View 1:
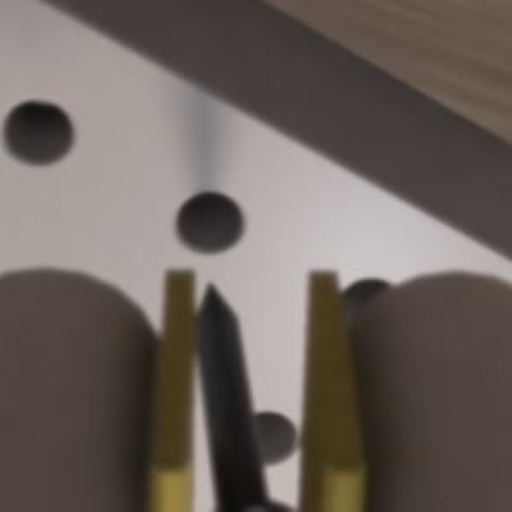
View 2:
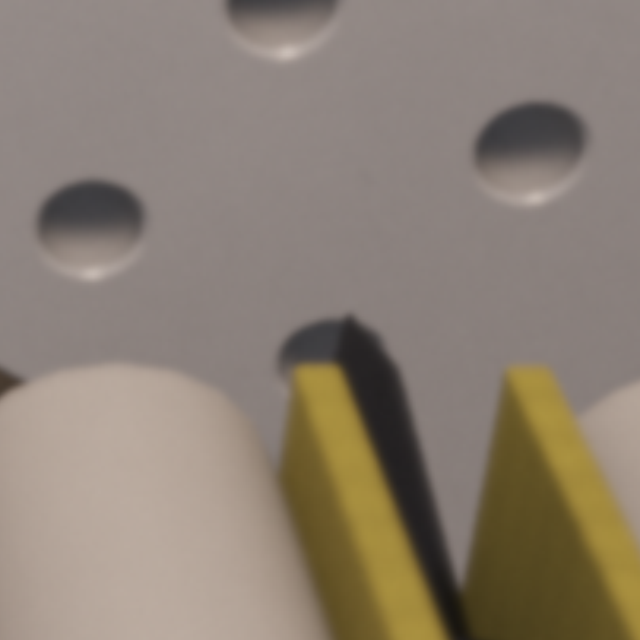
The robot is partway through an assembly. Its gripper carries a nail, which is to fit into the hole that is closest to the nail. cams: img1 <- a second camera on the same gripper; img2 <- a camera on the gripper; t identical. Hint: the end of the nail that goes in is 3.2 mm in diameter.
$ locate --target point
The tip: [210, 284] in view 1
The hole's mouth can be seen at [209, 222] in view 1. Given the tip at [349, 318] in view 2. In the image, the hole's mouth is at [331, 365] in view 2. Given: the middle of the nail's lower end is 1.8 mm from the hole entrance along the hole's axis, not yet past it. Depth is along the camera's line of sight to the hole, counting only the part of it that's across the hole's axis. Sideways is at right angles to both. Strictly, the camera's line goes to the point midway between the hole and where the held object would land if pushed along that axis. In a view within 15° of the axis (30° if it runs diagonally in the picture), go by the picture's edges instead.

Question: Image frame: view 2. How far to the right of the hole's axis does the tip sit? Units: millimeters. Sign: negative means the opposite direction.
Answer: 1.5
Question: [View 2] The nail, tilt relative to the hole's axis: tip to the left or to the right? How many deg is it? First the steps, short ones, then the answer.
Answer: Tip at [349, 318]
10 mm back along its center line: [382, 454]
If it were straight, that would be at [396, 454]
The difference has a component of 12.6 px to the left
At about 24.13 px/mm, that's 12.6 / 24.13 = 0.5 mm
Its tail end leans asin(0.5 / 10) = 3° that way, so its tip points to the right
Answer: 3° right
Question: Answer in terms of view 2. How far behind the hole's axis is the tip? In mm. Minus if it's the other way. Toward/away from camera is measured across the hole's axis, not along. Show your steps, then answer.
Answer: View 2: tip at [349, 318], hole at [331, 365]
View 1: tip at [210, 284], hole at [209, 222]
Let g be the gap along the axis, d the offset away from view 2's camera, and s the offset to the right in view 2
s ≈ 1.5 mm
In view 2 it looks -1.8 mm out along the axis: 0.61 g + 0.79 d - 0.01 s = -1.8
In view 1 it looks 4.3 mm out along the axis: 0.53 g - 0.8 d + 0.27 s = 4.3
Solving: g = 1.8 mm, d = -3.7 mm
Answer: -3.7
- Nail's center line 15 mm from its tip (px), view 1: [230, 423]
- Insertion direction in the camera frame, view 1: [-0.06, -0.39, 0.92]
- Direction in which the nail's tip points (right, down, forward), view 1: [-0.11, -0.38, 0.92]
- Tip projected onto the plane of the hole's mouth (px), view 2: [341, 295]
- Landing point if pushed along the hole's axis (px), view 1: [209, 270]
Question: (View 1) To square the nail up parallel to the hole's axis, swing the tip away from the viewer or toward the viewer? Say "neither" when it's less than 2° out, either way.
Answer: neither
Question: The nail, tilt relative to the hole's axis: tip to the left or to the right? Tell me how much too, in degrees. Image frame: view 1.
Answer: 3° left
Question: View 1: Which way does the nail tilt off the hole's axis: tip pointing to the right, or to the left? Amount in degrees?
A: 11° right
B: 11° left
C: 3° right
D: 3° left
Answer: D
